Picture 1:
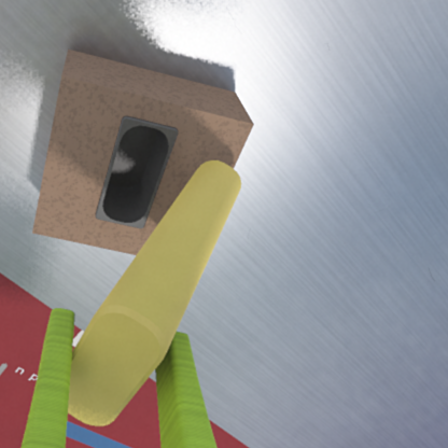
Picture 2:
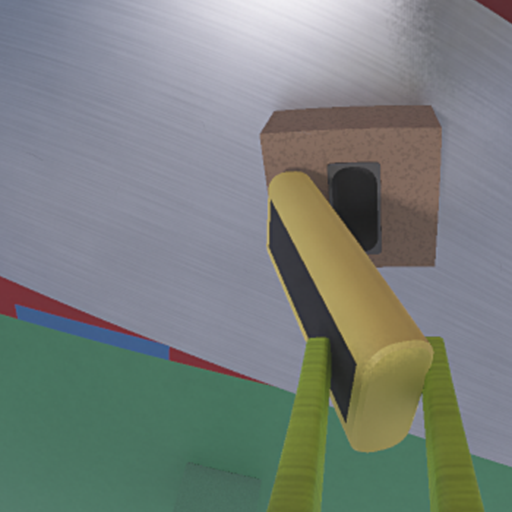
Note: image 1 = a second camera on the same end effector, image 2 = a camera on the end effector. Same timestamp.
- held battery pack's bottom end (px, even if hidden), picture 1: (199, 208)
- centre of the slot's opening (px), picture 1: (134, 177)
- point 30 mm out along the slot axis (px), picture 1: (137, 220)
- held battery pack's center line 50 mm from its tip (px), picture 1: (162, 272)
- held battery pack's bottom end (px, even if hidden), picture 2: (288, 215)
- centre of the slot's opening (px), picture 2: (355, 211)
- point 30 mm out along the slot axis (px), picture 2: (353, 252)
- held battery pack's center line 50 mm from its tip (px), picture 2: (328, 289)
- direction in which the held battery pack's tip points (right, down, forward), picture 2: [-0.32, -0.63, 0.71]
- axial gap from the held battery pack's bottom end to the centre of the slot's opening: 6.7 mm
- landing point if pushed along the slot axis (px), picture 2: (290, 208)
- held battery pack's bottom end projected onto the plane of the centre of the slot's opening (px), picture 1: (197, 199)
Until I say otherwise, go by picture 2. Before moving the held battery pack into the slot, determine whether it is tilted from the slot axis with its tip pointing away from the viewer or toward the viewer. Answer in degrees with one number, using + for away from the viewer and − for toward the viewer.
4
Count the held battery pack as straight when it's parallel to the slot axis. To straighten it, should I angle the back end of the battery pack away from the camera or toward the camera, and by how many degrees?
Away from the camera, 4 degrees
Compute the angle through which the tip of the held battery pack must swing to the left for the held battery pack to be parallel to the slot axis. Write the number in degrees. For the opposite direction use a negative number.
-21
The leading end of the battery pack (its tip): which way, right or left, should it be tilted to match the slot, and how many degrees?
Right, 21°
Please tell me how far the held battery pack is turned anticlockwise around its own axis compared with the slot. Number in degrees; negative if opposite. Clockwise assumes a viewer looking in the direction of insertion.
-10
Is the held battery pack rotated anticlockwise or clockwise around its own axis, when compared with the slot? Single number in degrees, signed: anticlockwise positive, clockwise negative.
-10
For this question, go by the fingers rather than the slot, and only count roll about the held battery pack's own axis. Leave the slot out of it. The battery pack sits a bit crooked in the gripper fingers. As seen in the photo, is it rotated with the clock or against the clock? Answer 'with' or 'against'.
with
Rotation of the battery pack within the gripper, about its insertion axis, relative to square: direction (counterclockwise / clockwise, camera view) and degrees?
clockwise, 10°
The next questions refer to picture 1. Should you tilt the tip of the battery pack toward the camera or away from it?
toward
